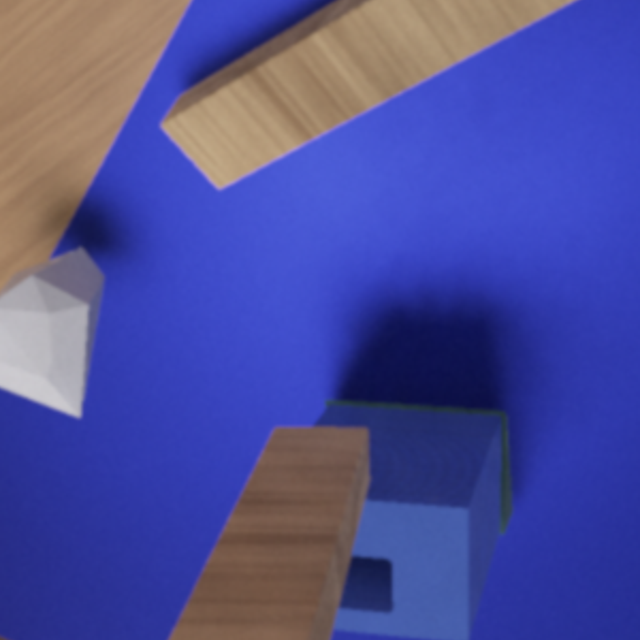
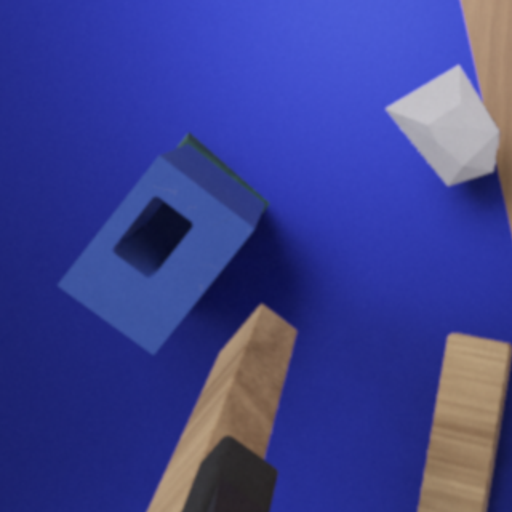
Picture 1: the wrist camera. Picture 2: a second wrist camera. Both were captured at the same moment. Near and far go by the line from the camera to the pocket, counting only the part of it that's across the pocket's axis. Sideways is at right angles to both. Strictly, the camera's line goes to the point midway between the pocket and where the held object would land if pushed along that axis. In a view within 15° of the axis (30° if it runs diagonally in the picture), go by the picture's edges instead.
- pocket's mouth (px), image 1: [348, 582]
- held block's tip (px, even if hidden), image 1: [322, 453]
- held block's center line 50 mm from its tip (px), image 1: [265, 610]
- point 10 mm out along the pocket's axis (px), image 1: [334, 610]
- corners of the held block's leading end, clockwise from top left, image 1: [278, 428], [365, 429], [366, 477], [280, 476]
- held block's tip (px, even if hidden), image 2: [258, 341]
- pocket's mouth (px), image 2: [152, 237]
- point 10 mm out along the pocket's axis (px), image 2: [144, 245]
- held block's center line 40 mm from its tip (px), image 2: [226, 430]
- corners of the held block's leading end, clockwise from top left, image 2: [262, 306], [294, 330], [254, 375], [223, 352]
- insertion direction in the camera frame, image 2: [-0.07, -0.14, 0.99]
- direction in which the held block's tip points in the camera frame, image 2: [0.02, -0.26, 0.97]
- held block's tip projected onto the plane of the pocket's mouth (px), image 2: [262, 323]
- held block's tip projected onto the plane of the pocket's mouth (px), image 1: [346, 419]
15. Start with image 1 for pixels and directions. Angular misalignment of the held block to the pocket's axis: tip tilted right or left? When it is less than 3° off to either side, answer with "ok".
left
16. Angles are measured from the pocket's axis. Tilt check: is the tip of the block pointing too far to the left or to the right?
left
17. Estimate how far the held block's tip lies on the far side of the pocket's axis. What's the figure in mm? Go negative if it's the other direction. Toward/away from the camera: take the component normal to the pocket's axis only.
-31
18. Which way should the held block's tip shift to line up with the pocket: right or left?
right
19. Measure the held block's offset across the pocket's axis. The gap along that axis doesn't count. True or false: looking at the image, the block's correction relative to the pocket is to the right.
True
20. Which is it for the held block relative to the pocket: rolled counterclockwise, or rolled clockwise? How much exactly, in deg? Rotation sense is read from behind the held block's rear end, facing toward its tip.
0°
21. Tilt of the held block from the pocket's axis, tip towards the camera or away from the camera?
away
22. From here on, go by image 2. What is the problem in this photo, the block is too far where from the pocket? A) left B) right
B
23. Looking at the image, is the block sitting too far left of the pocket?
No
